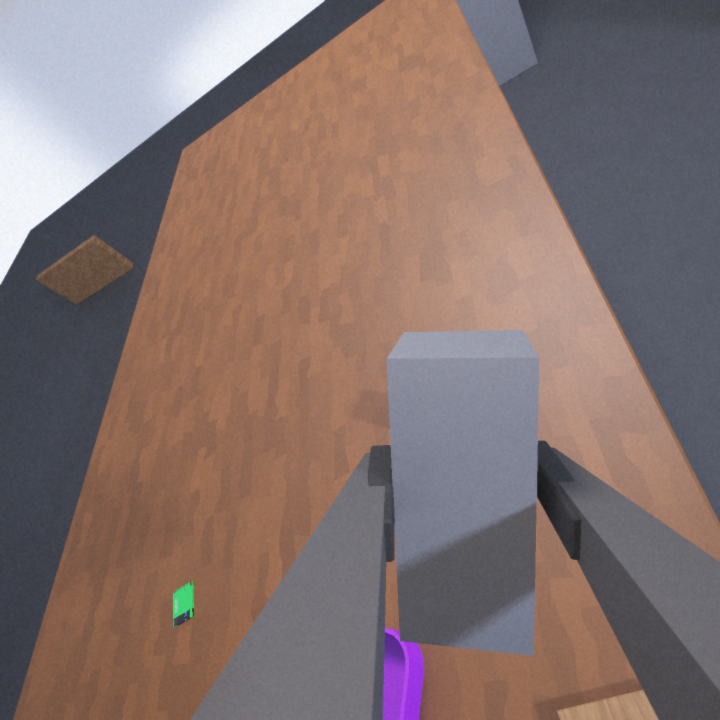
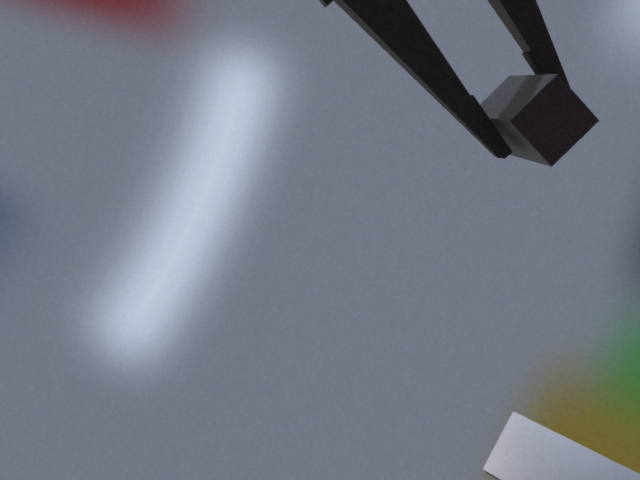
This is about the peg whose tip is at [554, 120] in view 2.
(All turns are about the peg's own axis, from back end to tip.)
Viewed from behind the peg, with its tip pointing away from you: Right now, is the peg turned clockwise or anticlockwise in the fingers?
clockwise
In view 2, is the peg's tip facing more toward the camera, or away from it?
toward
